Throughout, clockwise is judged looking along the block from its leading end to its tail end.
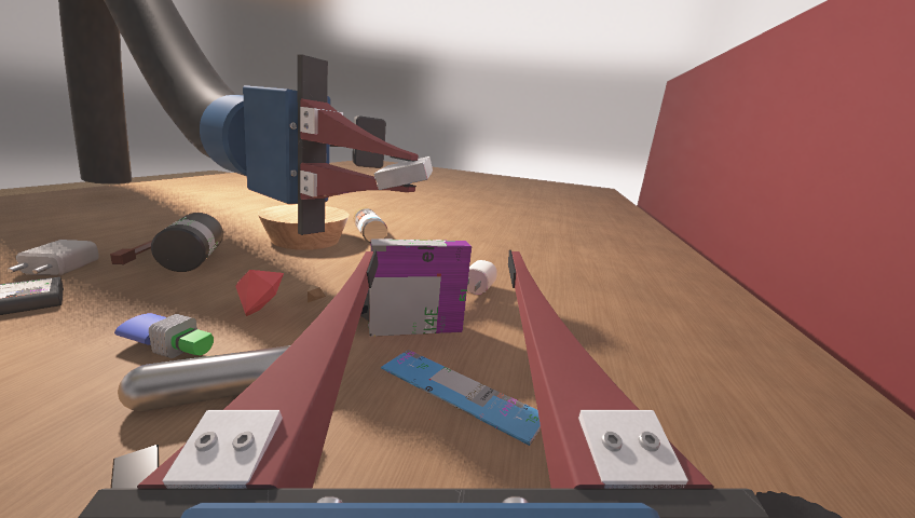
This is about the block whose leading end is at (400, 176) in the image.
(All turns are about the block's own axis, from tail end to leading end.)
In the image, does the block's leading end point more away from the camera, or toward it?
Toward

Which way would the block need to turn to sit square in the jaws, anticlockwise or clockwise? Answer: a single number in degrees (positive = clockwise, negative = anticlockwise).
19
